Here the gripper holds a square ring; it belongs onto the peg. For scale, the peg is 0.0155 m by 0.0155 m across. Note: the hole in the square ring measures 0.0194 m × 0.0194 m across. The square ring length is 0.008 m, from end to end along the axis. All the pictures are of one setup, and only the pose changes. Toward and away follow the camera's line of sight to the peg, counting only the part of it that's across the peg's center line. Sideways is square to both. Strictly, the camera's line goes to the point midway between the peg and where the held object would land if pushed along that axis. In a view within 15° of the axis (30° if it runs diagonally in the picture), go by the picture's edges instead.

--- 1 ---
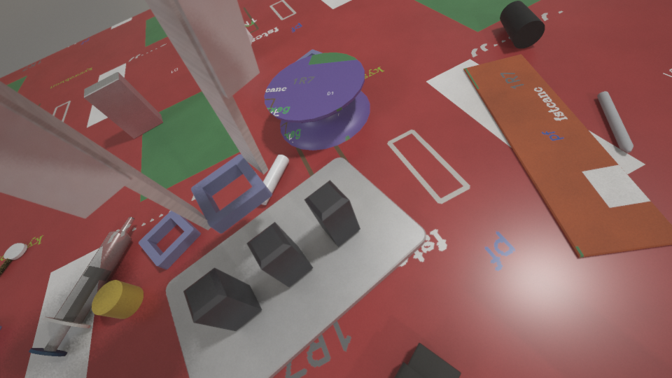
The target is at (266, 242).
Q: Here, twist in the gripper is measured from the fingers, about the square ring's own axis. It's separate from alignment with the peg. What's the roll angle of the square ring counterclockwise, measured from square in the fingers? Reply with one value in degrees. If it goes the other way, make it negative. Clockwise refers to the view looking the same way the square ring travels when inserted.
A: -12.6
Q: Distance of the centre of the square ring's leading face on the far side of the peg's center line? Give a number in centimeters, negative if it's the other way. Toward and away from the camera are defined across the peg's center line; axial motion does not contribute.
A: 3.21

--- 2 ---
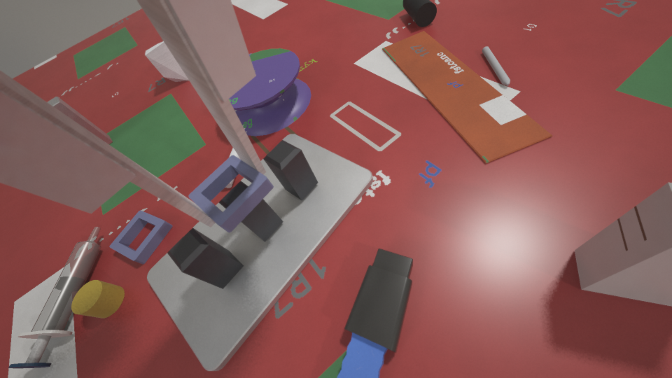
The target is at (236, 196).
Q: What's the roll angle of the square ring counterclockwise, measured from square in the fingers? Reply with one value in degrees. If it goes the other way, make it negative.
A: 0.0
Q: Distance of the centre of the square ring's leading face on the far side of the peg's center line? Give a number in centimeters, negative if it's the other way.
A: 0.00

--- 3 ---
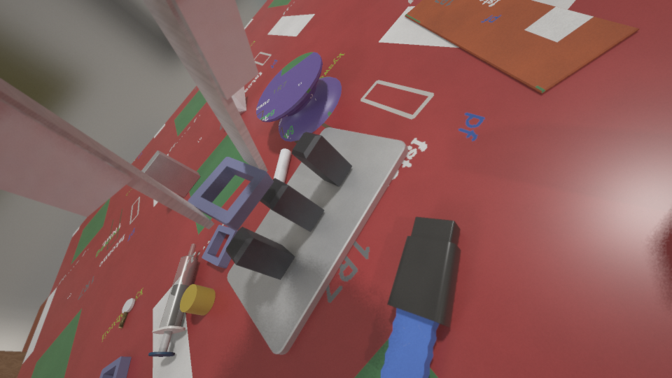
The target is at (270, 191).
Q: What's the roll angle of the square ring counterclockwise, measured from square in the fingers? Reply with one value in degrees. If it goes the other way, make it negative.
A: 9.4
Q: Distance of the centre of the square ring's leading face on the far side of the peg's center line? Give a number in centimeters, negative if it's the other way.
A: 0.12
